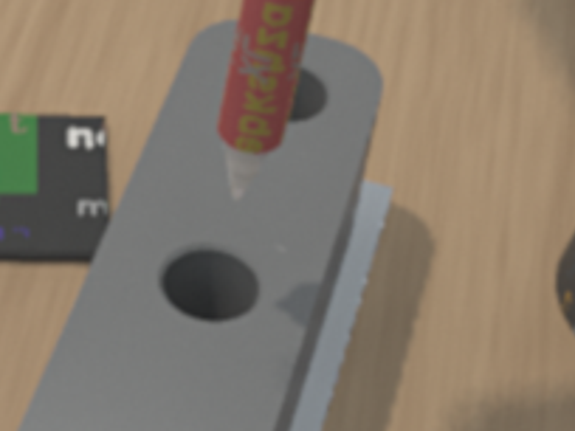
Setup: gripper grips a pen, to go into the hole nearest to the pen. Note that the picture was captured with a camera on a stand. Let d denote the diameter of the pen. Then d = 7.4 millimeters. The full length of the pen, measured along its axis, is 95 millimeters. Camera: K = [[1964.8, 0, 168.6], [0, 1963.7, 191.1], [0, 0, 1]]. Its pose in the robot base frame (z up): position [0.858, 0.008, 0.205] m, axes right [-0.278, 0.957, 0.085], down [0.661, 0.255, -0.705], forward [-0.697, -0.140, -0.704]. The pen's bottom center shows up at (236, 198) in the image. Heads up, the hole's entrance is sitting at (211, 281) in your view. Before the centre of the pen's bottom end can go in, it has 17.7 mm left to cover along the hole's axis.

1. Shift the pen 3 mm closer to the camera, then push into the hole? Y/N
No. That move goes the wrong way. Tilt the pen's upper end 2° left, pivoting on its bottom. Move the pen 3 mm farther from the camera. Then guide it straight in.

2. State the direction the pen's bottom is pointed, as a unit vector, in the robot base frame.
[0.02, -0.04, -1.00]

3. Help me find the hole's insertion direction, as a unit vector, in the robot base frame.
[0.00, 0.00, -1.00]

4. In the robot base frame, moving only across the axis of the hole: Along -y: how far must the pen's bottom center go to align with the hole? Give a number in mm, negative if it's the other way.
2
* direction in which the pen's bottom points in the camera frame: [-0.13, 0.71, 0.69]
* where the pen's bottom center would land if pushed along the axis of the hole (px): (219, 302)
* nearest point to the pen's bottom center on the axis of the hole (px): (226, 176)
